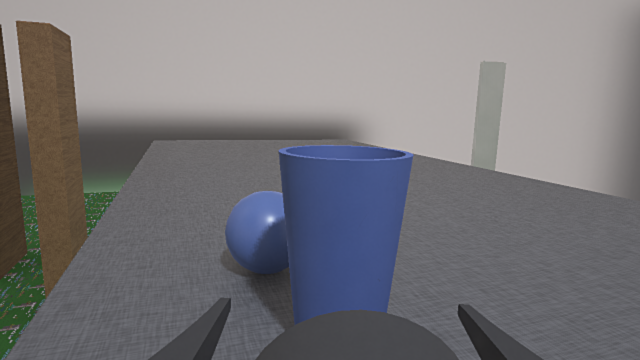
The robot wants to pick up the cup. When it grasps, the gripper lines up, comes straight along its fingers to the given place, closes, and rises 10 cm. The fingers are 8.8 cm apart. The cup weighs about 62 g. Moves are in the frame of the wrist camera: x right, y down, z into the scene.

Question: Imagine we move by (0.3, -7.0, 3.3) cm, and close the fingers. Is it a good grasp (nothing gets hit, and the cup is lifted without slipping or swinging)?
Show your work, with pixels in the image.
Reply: Open fingertips: (253, 133) and (440, 138)
Their height above the table: 11.4 cm
Way in: clear.
Between the pads: nothing. They close 0.7 cm to the side of it.
Answer: No.

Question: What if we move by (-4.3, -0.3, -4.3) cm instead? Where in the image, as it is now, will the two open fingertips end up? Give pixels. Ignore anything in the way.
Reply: (40, 339) and (356, 348)

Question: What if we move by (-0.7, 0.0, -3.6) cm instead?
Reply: (179, 341) and (477, 349)

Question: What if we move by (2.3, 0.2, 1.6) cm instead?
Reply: (292, 297) and (498, 302)

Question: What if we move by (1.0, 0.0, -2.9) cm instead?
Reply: (241, 331) and (521, 339)

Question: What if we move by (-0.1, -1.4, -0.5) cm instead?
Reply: (226, 268) and (461, 274)

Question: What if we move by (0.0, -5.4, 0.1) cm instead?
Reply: (231, 164) and (456, 170)

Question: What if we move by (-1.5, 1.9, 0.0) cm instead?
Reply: (192, 351) and (419, 357)
